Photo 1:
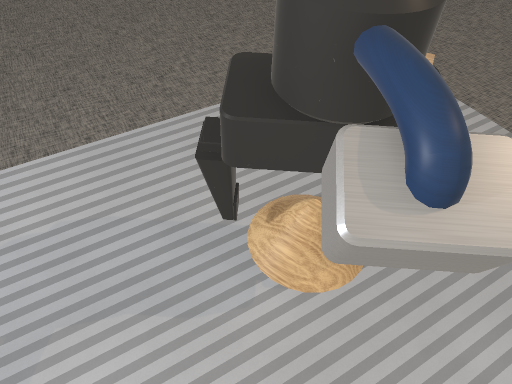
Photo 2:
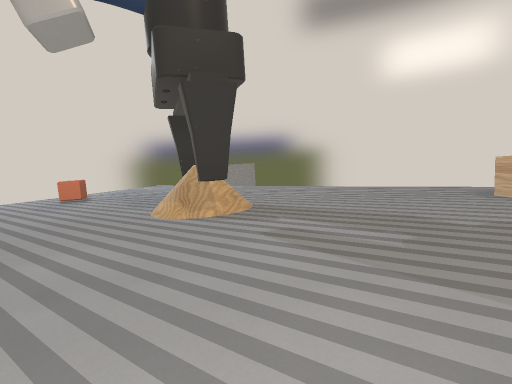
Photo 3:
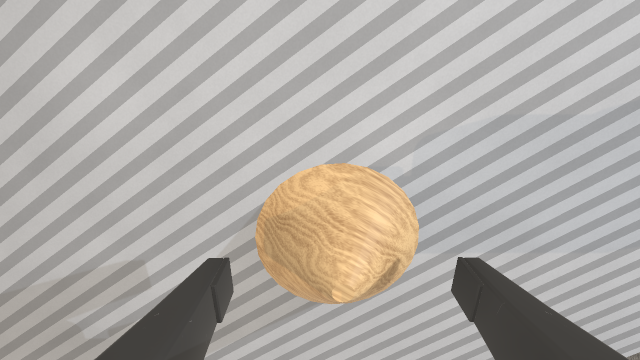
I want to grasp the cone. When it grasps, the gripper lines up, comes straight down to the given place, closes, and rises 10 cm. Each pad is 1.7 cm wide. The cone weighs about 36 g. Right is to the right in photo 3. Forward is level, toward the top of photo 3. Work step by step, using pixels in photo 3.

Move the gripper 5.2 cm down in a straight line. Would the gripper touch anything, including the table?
Path of the gripper's tip: [343, 274] to [335, 212]
Height above the table: 2.4 cm to -2.8 cm
After 2.5 cm, a finger hits the table at [436, 225].
Answer: Yes.
